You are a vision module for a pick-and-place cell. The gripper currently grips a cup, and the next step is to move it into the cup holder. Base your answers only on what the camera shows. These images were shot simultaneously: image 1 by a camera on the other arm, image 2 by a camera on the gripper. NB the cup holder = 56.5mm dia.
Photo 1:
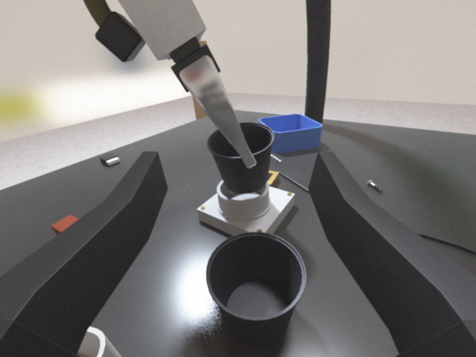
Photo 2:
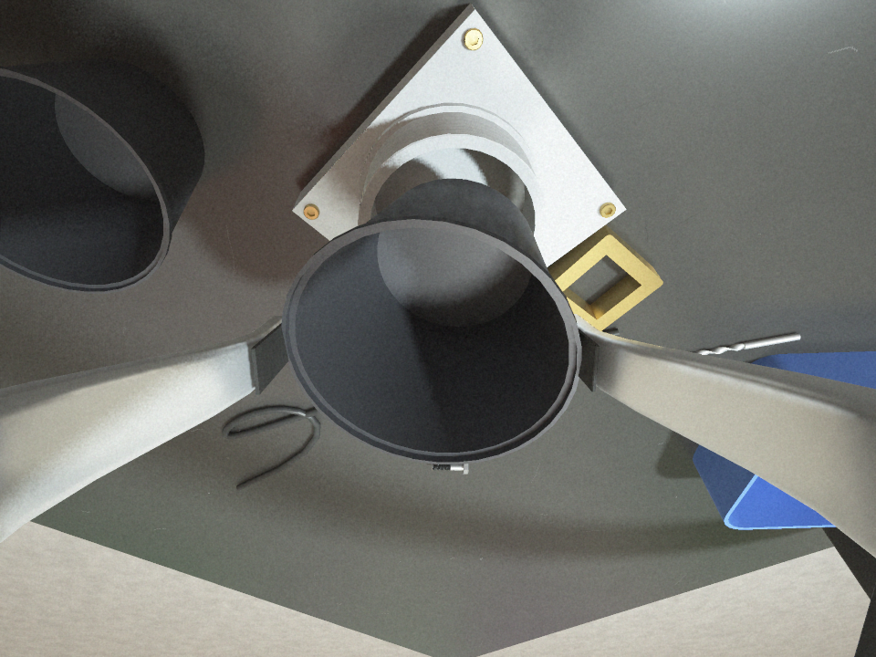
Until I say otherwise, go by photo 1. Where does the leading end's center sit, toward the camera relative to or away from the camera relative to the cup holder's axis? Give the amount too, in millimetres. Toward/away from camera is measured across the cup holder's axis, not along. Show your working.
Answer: Photo 1: leading end at [245, 177], cup holder at [242, 186]
Photo 2: leading end at [453, 259], cup holder at [452, 231]
Let g be the gap along the axis, d the offset away from photo 1's camera, and s the offset to the right in photo 1
s ≈ 4.3 mm
In photo 1 it looks 10.1 mm out along the axis: 0.84 g + 0.54 d - 0.01 s = 10.1
In photo 2 it looks -0.5 mm across the axis (right is positive): 0.95 d - 0.3 s = -0.5
Solving: g = 11.5 mm, d = 0.8 mm
Final answer: Away, 0.8 mm
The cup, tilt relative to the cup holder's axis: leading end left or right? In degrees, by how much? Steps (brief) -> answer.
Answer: Leading end at [245, 177]
20 mm back along its center line: [243, 164]
If it were straight, that would be at [244, 163]
The difference has a component of 1.1 px left
At about 0.87 px/mm, that's 1.1 / 0.87 = 1.3 mm
Its back end leans asin(1.3 / 20) = 4° that way, so its leading end points right
Final answer: Right, 4°
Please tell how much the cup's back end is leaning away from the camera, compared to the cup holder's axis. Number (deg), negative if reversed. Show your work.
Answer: If it were straight, the cup would be seen about 60° from end-on
It's seen about 49° from end-on
Its back end leans 60 - 49 = 11° toward the camera, so its leading end points away from the camera
Final answer: -11
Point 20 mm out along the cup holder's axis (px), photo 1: [241, 172]
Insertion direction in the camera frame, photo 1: [0.07, 0.86, 0.51]
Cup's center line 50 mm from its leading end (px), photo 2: [430, 348]
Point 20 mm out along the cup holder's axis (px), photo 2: [455, 262]
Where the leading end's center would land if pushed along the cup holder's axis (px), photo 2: [452, 242]
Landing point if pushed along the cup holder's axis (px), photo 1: [246, 185]
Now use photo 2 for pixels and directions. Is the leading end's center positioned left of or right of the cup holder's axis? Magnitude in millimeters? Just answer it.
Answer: Left, 0.5 mm
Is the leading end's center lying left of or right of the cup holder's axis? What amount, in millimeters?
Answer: Left, 0.5 mm
